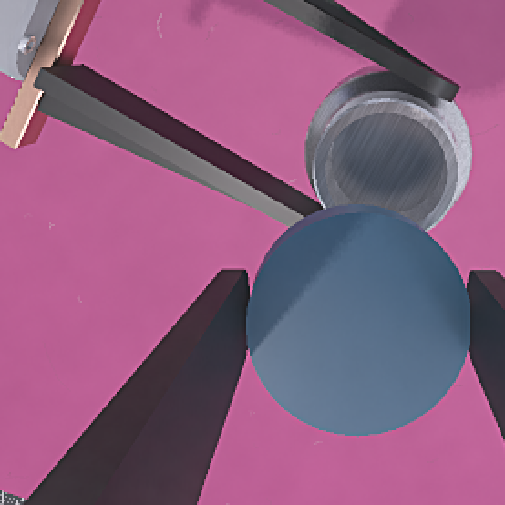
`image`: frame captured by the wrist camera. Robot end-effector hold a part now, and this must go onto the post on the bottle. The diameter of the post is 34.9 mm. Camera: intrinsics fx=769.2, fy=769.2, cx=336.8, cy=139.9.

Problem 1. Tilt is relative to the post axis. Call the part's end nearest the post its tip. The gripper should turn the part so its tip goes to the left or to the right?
So the tip goes to the right.
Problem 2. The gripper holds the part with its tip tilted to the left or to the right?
The tip is tilted to the left.
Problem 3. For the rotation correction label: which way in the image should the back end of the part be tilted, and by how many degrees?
Left, 6.3°
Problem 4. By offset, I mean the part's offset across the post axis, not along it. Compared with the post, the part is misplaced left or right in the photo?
Left
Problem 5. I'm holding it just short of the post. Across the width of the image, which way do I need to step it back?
To the right.
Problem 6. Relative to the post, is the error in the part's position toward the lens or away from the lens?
Away from the lens
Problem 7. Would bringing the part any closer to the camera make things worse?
No
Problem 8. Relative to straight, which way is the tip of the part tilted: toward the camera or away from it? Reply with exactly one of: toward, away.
away
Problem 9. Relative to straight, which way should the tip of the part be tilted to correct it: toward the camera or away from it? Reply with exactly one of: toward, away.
toward
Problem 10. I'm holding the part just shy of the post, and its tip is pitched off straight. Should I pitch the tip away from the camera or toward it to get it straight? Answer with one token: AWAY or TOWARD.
TOWARD
